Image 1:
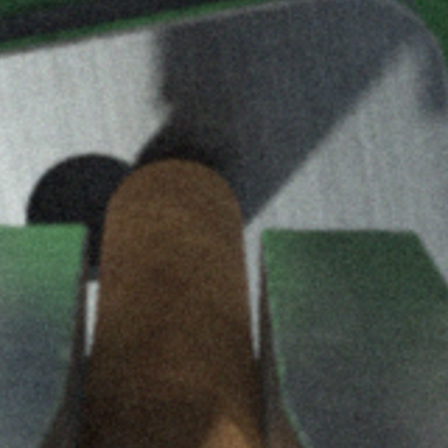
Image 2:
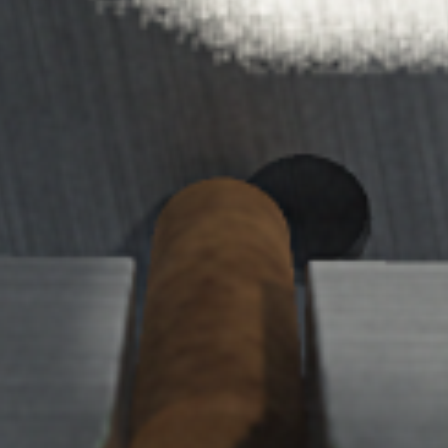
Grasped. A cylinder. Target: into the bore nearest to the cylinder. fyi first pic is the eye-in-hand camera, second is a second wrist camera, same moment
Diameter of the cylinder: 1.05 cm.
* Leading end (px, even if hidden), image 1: (174, 222)
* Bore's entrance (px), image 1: (93, 218)
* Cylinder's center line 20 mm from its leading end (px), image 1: (172, 337)
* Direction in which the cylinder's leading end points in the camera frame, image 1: [0.01, -0.17, 0.99]
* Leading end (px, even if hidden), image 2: (221, 240)
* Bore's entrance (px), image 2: (303, 220)
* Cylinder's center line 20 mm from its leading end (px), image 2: (220, 353)
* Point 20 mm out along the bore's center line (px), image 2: (316, 327)
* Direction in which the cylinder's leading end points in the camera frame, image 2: [0.01, -0.17, 0.99]
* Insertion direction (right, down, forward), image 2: [0.01, -0.17, 0.99]
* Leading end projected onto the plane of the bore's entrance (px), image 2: (221, 228)
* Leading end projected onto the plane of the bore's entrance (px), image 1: (174, 210)

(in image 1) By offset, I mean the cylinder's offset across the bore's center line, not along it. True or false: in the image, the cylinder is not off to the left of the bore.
True

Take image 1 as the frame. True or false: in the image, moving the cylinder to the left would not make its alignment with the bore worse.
True
